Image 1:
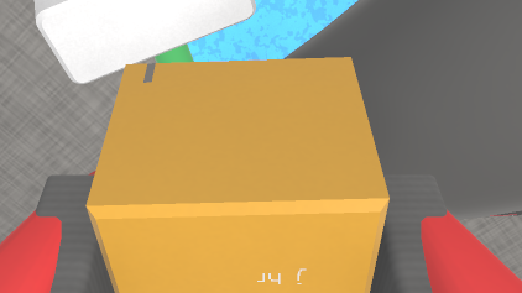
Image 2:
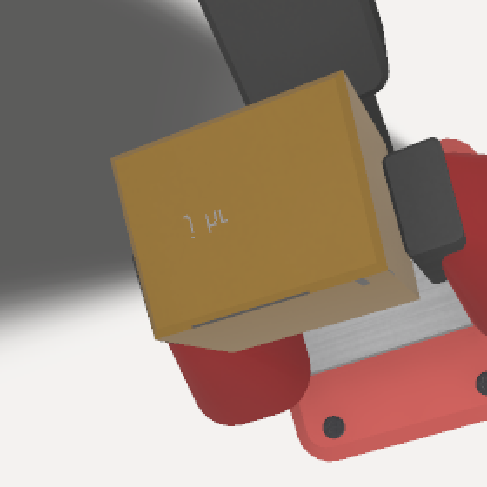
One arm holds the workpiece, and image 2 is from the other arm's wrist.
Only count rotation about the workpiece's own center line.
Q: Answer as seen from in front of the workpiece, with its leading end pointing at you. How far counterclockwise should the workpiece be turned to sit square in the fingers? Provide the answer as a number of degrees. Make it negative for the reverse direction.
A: +2

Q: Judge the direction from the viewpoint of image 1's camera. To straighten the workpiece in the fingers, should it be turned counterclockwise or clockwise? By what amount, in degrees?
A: clockwise, 2 degrees

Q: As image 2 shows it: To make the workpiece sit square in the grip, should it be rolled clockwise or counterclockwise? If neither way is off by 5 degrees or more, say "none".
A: none
